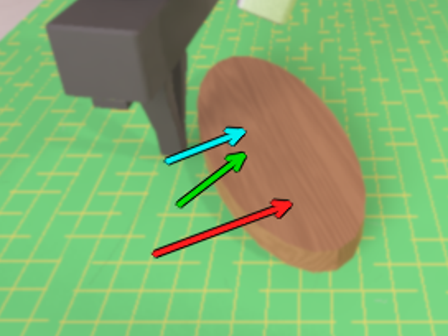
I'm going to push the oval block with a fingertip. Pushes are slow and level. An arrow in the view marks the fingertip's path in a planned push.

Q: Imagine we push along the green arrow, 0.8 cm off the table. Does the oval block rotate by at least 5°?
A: No.
